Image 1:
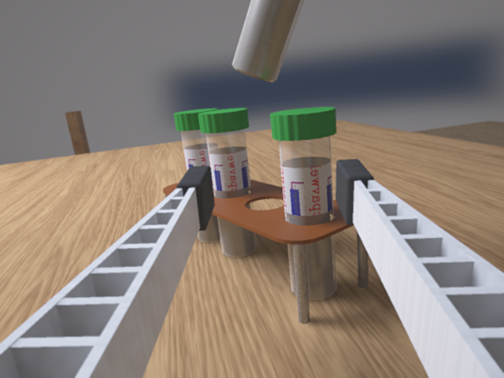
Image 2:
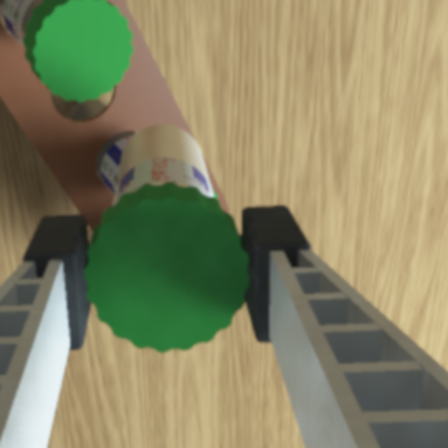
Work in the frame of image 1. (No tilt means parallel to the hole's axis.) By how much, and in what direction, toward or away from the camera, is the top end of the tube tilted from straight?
10° toward the camera
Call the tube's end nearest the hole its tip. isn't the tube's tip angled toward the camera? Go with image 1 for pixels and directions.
no
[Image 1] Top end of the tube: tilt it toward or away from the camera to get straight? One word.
away
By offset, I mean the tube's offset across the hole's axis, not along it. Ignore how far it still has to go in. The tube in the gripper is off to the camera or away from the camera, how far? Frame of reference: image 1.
To the camera, 1 mm.
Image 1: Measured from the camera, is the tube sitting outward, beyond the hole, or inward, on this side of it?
Inward
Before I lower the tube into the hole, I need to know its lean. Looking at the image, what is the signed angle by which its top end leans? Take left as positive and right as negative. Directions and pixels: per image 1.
-24°
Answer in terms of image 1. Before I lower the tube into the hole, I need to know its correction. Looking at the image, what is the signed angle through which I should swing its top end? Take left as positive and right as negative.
24°
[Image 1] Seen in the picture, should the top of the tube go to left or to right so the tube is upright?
left
